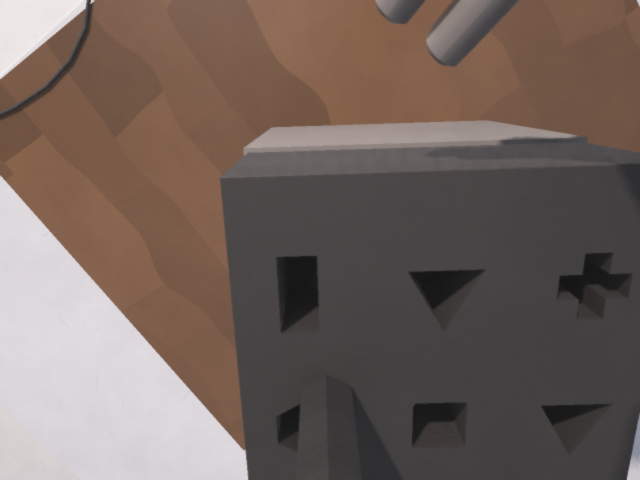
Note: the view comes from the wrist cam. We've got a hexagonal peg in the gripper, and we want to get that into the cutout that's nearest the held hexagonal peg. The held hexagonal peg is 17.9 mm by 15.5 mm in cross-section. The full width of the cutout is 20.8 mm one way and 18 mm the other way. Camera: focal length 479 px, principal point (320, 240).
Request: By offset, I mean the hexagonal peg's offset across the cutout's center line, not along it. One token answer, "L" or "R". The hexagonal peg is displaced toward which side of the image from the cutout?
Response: R

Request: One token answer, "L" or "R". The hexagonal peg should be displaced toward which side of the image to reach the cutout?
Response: L

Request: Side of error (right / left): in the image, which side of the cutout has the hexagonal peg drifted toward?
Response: Right

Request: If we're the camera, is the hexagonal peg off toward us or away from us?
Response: toward us

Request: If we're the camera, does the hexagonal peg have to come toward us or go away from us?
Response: away from us

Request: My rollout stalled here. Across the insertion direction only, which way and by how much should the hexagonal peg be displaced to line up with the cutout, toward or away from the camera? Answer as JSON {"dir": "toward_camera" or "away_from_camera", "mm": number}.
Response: {"dir": "away_from_camera", "mm": 11.9}
